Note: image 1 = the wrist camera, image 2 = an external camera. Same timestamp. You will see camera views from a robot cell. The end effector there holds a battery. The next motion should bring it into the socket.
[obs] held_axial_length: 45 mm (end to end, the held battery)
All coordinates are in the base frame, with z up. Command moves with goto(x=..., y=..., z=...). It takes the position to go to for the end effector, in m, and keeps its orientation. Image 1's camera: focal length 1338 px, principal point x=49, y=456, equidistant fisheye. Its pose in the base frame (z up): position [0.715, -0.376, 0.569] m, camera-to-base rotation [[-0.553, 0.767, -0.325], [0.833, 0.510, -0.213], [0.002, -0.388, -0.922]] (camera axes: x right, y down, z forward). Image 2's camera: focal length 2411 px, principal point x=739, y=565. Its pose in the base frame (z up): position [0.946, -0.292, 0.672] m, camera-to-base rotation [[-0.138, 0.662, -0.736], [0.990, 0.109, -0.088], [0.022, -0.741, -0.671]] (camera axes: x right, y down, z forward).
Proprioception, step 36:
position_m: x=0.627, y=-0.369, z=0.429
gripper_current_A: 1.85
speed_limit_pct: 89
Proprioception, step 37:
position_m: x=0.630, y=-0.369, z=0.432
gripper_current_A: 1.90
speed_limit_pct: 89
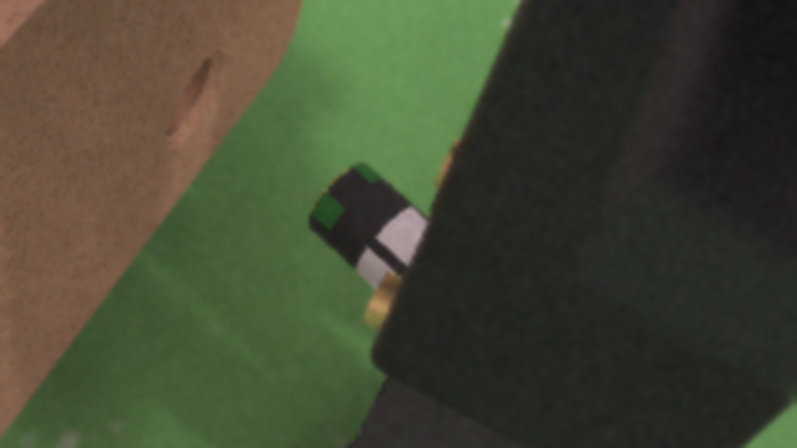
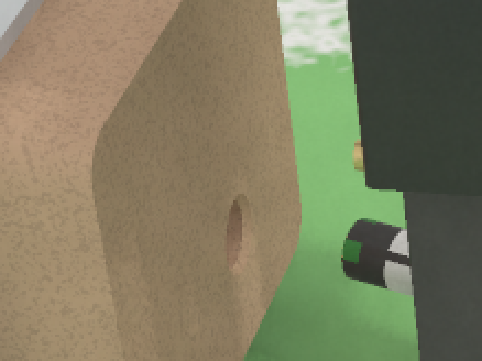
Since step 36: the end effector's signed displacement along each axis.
x=0.003, y=0.000, z=0.003
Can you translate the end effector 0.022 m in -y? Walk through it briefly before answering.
Now at x=0.630, y=-0.369, z=0.432
Move by x=0.000, y=-0.022, z=0.000
x: 0.630 + 0.000 = 0.630
y: -0.369 - 0.022 = -0.391
z: 0.432 + 0.000 = 0.432
So: goto(x=0.630, y=-0.391, z=0.432)
